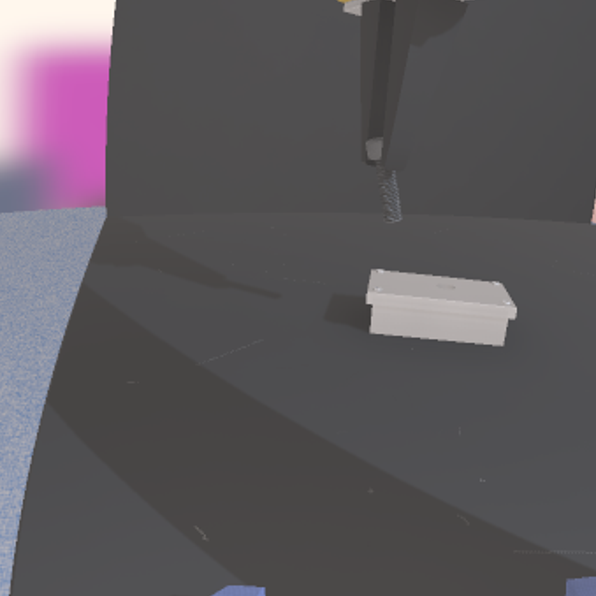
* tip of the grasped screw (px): [393, 219]
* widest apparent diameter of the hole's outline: 19 px
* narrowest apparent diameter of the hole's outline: 5 px
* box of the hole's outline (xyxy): [436, 283, 455, 289]
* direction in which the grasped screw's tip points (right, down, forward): [0.14, 0.87, 0.47]
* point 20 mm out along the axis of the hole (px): [450, 254]
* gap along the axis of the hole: 40.5 mm
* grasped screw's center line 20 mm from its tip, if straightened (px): [397, 182]
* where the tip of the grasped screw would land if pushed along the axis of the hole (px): [385, 291]

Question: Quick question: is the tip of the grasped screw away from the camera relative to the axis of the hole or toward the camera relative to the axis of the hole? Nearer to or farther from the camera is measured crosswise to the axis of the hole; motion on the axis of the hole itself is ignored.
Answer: toward

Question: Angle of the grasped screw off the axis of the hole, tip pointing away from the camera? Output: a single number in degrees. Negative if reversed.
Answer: 8.4

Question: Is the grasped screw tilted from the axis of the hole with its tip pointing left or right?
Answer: right

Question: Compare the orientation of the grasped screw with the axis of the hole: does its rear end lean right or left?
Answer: left
